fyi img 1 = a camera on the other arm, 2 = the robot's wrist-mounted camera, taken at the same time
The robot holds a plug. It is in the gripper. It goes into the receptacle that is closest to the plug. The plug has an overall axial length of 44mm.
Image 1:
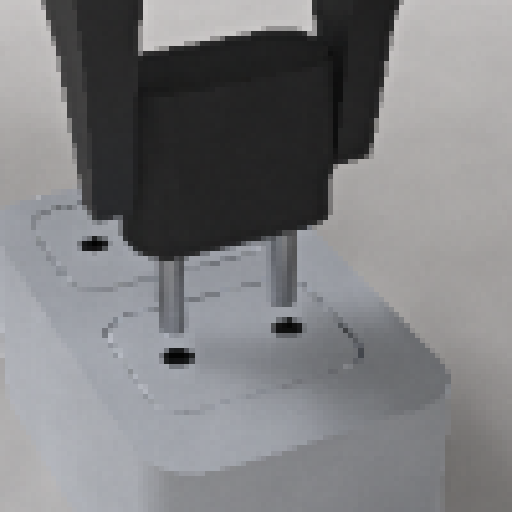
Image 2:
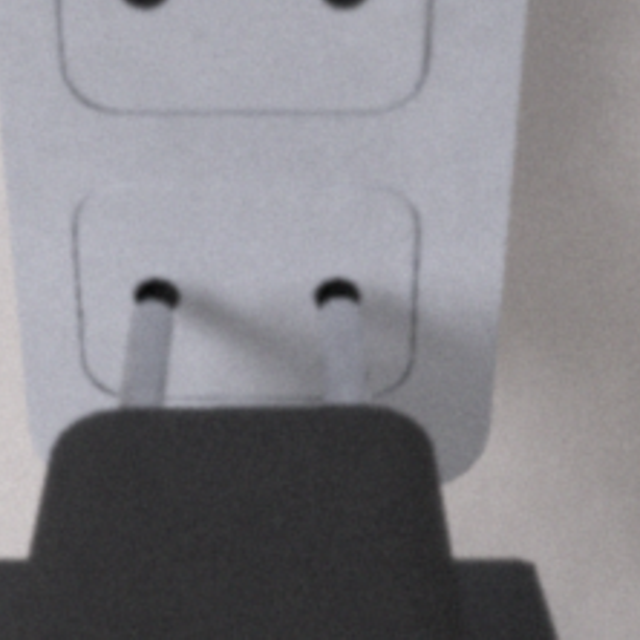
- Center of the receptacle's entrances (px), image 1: [233, 342]
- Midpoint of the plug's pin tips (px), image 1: [228, 316]
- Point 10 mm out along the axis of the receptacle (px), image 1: [232, 289]
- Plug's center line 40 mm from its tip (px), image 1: [223, 86]
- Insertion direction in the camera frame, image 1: [0.01, 0.94, 0.35]
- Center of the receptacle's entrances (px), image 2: [247, 296]
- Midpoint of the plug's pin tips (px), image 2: [246, 314]
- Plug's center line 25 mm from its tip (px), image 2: [241, 569]
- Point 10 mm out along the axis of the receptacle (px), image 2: [244, 380]
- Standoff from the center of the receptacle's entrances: 3.9 mm
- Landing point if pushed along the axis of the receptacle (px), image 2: [247, 283]
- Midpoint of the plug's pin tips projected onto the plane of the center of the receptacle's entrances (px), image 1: [228, 336]
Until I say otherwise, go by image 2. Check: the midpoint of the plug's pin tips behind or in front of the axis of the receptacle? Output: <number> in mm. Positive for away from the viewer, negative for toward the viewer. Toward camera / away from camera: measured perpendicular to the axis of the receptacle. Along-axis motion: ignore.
-1.7
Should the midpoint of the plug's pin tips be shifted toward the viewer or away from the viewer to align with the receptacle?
Away
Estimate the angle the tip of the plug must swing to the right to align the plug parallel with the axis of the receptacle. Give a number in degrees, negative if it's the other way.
0.6
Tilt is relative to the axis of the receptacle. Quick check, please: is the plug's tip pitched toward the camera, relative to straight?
No
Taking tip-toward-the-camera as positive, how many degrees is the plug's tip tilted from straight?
-2.0 degrees
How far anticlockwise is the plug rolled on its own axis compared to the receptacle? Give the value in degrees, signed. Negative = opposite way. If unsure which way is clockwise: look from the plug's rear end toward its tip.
0.1
